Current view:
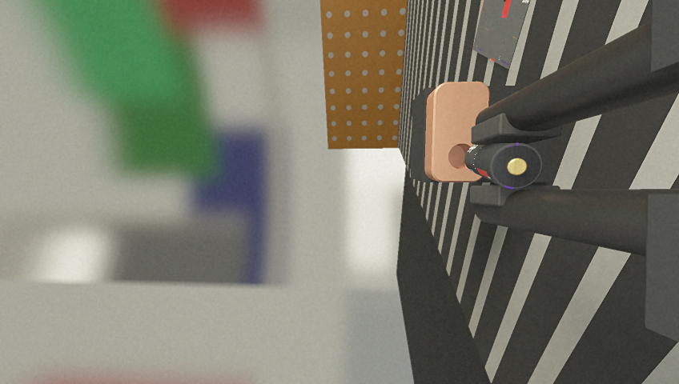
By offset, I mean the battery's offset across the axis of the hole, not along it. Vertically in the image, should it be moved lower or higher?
Higher
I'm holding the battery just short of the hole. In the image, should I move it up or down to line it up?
up
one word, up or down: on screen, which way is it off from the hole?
down
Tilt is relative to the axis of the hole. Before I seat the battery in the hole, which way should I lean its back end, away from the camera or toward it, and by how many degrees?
Away from the camera, by 12 degrees.
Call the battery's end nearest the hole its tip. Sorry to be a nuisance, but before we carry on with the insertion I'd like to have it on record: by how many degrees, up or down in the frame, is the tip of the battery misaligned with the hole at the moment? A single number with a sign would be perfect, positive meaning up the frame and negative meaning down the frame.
+3°
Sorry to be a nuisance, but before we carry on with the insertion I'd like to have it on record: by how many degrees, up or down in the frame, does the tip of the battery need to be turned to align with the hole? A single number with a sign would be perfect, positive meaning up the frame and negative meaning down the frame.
-3°
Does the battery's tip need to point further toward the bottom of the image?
Yes
